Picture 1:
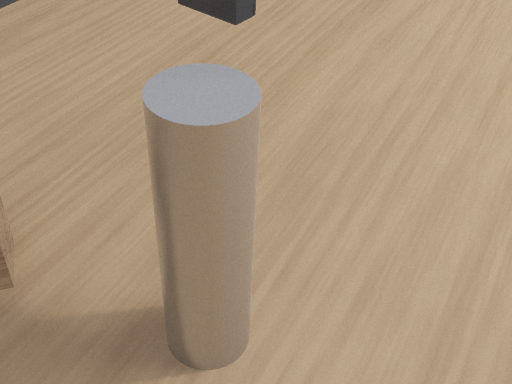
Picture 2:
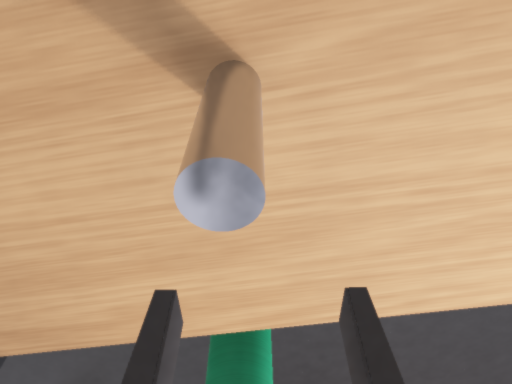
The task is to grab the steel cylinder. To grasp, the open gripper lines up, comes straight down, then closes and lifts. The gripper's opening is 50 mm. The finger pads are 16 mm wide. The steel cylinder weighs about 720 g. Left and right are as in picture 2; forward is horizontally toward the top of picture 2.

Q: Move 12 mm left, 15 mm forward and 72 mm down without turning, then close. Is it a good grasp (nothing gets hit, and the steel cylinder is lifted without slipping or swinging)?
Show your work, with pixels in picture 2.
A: Open fingertips: [175, 150] and [287, 148]
Their height above the table: 72 mm
Way in: clear.
The fingers overlap it by 39 mm from their tips.
Width at the pads: 32 mm
Once gripped, the pads press on it head-on.
Weight: about 720 g
Center of mass: [228, 128], 2 mm horizontally from the middle of where it's gripped
The pads can hold that.
Answer: Yes
